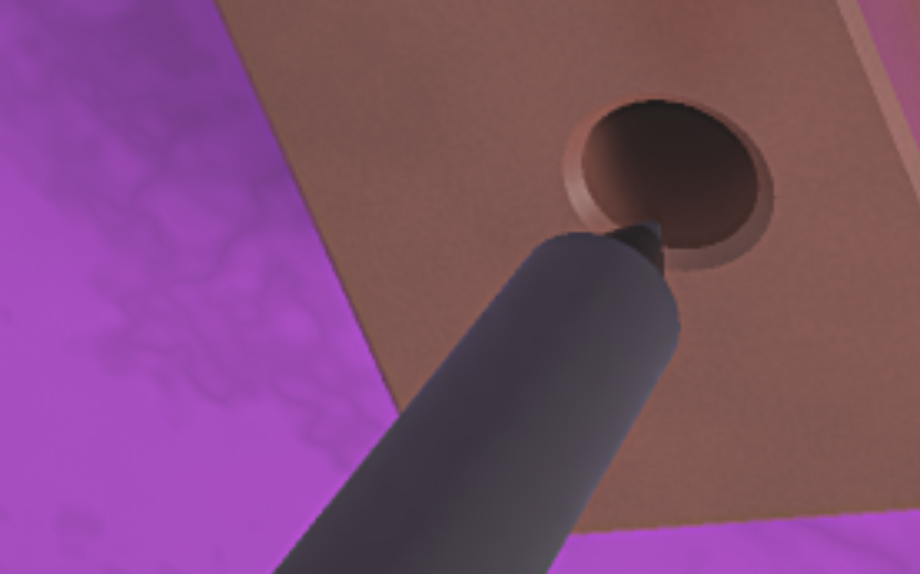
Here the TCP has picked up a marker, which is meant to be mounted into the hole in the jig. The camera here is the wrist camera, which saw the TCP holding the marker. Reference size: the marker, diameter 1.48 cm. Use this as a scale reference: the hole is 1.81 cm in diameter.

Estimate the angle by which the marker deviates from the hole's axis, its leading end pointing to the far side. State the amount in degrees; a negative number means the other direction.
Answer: 6
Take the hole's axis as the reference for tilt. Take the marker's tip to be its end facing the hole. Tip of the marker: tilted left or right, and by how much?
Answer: Right by 8°
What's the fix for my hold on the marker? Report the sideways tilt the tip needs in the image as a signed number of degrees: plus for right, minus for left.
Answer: -8°
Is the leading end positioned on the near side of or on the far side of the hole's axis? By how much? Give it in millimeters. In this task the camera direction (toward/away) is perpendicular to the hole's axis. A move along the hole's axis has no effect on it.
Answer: near side, 3.0 mm
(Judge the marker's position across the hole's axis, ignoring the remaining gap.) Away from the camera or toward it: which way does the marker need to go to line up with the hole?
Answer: away
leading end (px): (653, 226)
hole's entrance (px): (666, 182)
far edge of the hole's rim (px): (648, 251)
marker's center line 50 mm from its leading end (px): (492, 459)
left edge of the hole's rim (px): (580, 155)
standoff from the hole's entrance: 14.1 mm
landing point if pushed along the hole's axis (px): (670, 158)
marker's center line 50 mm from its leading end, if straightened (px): (567, 555)
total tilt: 10 degrees
